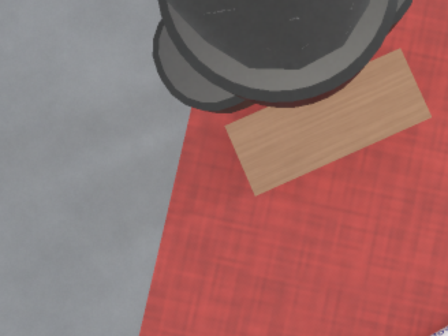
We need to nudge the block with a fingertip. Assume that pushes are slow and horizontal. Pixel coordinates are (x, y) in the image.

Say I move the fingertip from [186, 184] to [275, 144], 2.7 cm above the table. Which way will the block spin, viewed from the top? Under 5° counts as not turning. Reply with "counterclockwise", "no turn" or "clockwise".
no turn
